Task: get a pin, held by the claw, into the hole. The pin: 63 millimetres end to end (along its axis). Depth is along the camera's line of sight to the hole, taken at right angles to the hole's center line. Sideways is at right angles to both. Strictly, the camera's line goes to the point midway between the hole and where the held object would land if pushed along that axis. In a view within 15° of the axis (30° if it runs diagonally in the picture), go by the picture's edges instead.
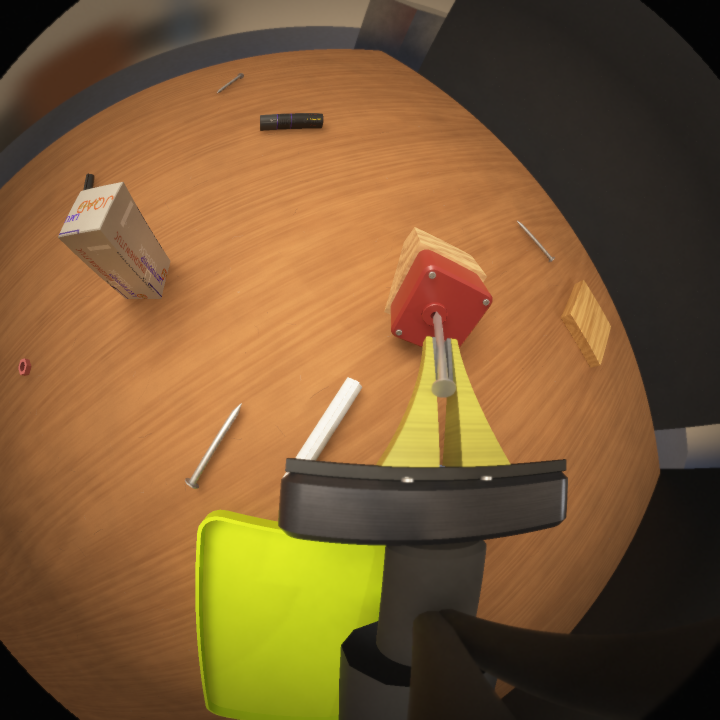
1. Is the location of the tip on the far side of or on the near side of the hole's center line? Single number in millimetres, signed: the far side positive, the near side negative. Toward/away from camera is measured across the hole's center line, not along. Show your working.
Tip at (436, 312), hole at (434, 315)
Gap along the axis ≈ 1.1 mm
Pushed straight in, it lands at (436, 311)
Its miss has a component of 4.1 px to the near side
Scale that way ≈ 1.43 px/mm
Offset = 4.1 / 1.43 = 2.9 mm
Final answer: -2.9
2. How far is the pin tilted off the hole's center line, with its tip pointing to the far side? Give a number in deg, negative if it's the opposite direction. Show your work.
If it were straight, the pin would be seen about 32° from end-on
It's seen about 30° from end-on
Its tail end leans 32 - 30 = 2° to the near side, so its tip points to the far side
Final answer: 2
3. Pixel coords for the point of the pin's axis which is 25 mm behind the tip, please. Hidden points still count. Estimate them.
(439, 336)
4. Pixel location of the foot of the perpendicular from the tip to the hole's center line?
(435, 316)
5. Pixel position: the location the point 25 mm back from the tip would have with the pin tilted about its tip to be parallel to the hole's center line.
(443, 336)
